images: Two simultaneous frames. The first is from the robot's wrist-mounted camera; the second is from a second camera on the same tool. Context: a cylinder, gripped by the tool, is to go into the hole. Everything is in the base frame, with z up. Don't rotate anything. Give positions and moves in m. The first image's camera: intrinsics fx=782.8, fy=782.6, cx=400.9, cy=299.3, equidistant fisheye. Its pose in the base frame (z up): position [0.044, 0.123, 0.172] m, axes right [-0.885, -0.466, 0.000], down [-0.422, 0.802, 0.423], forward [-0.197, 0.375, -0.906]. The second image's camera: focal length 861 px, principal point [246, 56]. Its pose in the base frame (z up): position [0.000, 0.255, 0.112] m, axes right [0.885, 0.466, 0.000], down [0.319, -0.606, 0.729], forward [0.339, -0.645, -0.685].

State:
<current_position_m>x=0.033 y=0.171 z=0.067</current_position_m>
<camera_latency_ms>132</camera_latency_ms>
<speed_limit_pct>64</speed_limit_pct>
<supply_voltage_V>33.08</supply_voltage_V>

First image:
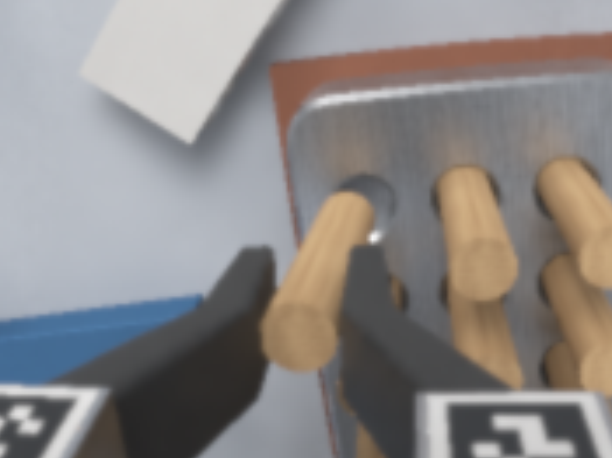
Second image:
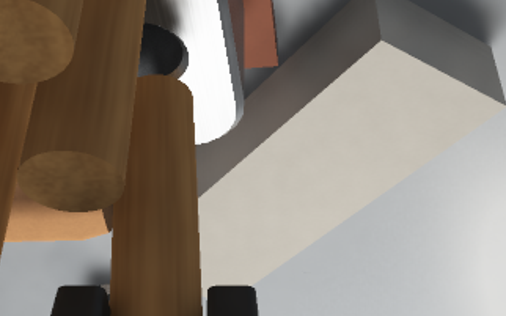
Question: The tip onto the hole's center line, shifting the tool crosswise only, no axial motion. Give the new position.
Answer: x=0.030 y=0.170 z=0.067

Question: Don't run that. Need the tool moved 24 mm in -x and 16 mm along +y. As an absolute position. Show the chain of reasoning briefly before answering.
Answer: Now at x=0.033 y=0.171 z=0.067
Move by x=-0.024 y=0.016 z=0.000
x: 0.033 - 0.024 = 0.009
y: 0.171 + 0.016 = 0.187
z: 0.067 + 0.000 = 0.067
Final answer: x=0.009 y=0.187 z=0.067
